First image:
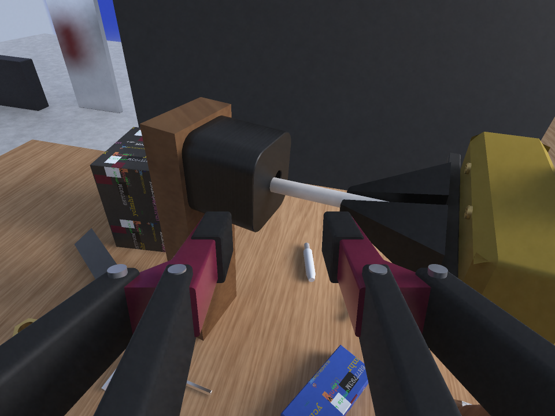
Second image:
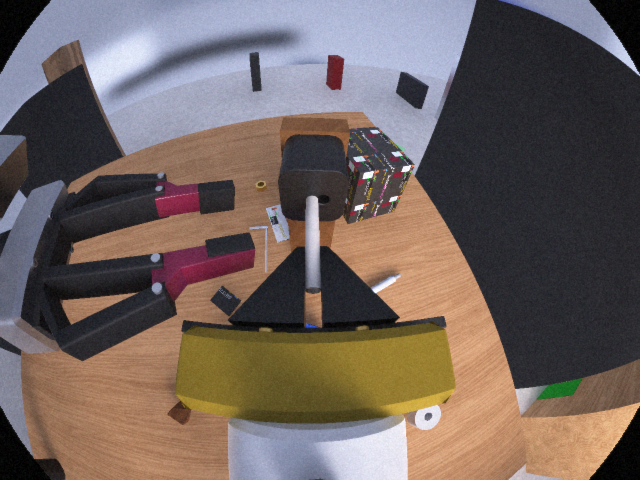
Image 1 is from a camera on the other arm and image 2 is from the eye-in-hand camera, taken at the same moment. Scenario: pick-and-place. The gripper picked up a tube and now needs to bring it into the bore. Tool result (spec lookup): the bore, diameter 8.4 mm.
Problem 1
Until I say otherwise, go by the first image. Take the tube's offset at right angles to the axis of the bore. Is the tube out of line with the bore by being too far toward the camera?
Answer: Yes
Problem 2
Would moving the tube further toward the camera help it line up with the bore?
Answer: No
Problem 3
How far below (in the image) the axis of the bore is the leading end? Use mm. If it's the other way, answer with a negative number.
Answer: 4.0
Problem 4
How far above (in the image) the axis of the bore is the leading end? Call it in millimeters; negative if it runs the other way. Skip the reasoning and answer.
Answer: -4.0
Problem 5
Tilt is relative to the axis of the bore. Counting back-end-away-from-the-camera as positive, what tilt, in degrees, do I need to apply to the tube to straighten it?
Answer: 2 degrees
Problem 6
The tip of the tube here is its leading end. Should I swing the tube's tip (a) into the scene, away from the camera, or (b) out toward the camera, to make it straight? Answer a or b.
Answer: b
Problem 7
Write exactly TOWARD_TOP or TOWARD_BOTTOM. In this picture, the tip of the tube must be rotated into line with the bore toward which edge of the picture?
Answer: TOWARD_TOP
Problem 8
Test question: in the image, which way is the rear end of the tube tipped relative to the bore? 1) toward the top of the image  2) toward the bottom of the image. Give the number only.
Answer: 1
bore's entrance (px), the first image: [278, 178]
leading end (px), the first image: [273, 184]
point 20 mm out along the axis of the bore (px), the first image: [312, 188]
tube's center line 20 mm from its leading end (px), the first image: [309, 192]
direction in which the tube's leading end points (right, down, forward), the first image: [-0.91, -0.23, 0.35]
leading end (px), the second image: [312, 200]
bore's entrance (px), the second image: [323, 200]
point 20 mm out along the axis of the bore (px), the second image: [323, 225]
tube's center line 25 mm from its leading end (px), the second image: [312, 230]
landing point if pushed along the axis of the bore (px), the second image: [312, 199]
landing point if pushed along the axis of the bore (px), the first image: [272, 184]
